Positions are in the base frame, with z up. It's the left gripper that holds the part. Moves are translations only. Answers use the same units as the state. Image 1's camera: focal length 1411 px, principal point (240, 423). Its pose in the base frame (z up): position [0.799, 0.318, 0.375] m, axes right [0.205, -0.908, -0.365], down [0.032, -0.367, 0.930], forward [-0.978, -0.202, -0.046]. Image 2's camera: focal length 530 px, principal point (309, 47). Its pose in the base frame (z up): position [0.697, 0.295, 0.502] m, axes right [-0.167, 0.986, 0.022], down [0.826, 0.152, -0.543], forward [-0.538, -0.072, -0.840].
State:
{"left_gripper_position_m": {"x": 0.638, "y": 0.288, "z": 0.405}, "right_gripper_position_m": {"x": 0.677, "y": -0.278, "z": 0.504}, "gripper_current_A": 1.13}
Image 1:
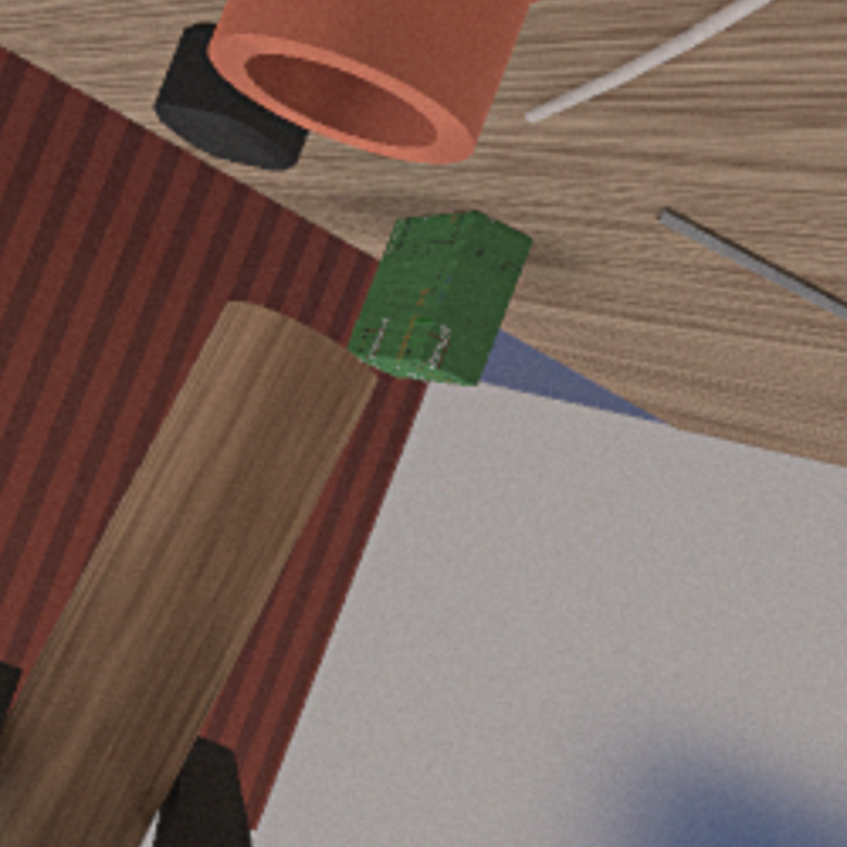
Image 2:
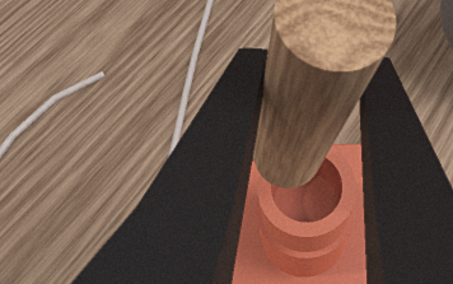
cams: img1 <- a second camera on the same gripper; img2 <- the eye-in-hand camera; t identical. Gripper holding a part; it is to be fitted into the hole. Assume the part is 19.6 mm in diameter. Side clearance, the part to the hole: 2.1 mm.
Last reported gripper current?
1.13 A
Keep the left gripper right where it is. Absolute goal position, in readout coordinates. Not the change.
{"x": 0.638, "y": 0.288, "z": 0.405}
